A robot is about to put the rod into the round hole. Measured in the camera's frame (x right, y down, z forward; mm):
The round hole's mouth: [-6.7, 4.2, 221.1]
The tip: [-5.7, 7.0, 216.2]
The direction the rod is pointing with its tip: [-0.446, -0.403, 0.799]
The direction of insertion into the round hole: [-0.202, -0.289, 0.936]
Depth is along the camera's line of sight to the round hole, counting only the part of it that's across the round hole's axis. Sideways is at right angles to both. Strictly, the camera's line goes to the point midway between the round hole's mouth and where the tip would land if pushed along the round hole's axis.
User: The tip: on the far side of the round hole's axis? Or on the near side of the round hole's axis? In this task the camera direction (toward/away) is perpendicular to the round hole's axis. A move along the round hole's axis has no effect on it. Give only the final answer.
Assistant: far side
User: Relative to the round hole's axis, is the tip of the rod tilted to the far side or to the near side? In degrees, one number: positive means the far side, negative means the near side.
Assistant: -15
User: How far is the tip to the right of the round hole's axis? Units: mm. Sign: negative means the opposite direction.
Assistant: -0.6
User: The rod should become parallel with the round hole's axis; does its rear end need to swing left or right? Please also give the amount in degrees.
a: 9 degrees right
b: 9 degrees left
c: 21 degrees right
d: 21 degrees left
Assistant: b
